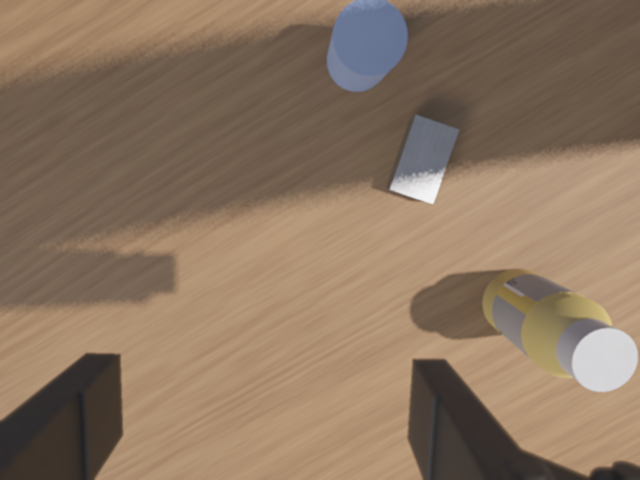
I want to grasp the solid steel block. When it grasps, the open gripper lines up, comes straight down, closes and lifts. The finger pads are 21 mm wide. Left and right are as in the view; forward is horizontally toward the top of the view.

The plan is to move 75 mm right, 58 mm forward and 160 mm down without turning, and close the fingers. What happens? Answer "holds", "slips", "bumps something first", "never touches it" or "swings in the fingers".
holds

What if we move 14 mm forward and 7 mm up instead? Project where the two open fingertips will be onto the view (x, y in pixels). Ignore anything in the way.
[107, 350] and [417, 355]

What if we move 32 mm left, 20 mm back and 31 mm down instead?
[58, 408] and [286, 411]

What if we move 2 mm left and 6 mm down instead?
[123, 384] and [397, 388]
